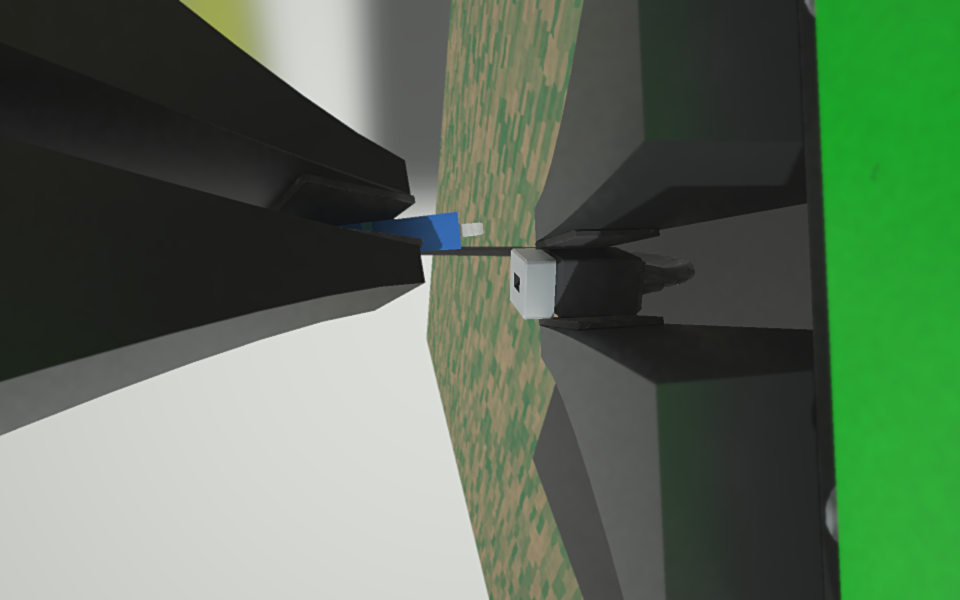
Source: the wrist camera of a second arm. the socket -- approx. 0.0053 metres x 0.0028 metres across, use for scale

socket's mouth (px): [516, 282]
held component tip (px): [480, 228]
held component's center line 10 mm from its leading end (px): [428, 233]
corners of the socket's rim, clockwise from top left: [514, 272], [519, 278], [519, 292], [513, 286]
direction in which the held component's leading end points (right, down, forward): [0.96, -0.12, 0.25]
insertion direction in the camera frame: [0.99, -0.03, 0.12]
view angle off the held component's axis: 74°
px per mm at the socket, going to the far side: 1.1
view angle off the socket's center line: 78°
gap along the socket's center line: 0.8 cm
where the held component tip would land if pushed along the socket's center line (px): [520, 228]
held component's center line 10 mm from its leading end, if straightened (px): [427, 229]
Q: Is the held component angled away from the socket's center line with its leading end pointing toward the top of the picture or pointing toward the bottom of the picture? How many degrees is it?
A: up, 5°
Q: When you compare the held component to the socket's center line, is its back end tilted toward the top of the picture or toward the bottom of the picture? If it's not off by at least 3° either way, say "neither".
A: down
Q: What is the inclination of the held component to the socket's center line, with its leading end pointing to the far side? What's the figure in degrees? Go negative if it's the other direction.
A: 8
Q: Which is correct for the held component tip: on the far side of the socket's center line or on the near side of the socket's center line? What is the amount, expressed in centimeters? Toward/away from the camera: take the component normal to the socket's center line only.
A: near side, 0.4 cm
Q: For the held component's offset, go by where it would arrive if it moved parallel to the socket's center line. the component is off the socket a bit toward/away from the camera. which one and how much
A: toward, 4 mm
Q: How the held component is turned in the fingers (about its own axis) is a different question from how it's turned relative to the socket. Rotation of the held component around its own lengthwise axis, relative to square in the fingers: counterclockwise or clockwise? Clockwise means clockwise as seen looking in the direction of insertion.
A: clockwise
